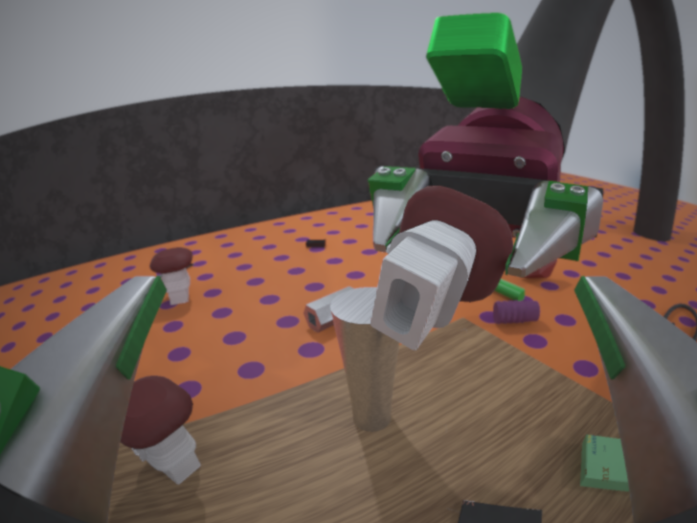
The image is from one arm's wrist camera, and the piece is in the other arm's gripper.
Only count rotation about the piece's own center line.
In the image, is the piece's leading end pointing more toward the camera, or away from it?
toward

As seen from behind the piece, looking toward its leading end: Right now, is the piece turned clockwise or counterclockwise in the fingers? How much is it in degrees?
17° counterclockwise

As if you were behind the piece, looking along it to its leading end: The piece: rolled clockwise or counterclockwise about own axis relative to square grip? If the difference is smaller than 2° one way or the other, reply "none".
counterclockwise
